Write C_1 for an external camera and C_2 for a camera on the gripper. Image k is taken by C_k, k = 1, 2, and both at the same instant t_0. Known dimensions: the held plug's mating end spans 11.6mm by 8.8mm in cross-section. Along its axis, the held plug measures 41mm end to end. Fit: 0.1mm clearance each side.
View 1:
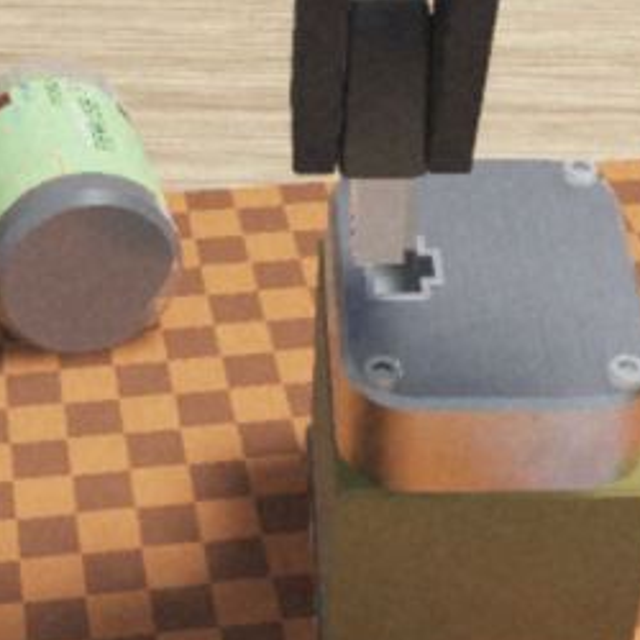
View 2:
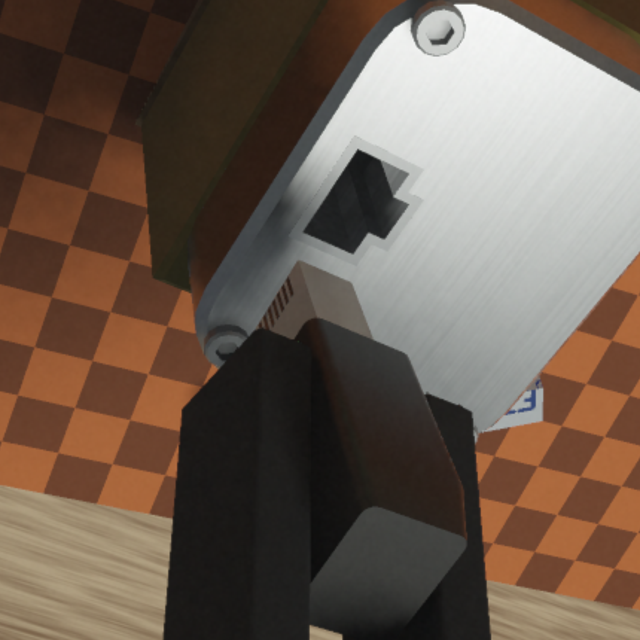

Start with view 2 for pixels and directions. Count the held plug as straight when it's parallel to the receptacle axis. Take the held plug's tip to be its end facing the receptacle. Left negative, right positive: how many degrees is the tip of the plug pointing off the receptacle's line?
-3°

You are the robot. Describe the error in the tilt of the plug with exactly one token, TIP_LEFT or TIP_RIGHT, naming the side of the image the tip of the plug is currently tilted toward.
TIP_LEFT

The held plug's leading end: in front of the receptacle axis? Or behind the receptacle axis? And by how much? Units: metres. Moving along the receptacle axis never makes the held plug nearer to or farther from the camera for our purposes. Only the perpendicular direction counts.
Behind, 0.0036 m

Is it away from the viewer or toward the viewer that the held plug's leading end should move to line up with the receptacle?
Toward

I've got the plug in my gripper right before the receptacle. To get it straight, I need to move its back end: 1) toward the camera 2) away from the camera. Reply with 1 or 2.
2

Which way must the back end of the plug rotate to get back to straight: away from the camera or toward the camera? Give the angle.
Away from the camera, 4°
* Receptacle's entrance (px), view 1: (395, 266)
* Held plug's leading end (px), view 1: (375, 241)
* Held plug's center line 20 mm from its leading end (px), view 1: (380, 118)
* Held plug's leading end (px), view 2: (297, 313)
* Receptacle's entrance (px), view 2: (355, 203)
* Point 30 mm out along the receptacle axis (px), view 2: (406, 369)
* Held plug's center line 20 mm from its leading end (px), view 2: (331, 423)
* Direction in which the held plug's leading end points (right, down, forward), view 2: [-0.18, -0.56, 0.81]
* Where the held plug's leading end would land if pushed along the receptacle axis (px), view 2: (283, 249)
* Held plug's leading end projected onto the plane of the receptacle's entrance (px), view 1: (371, 307)
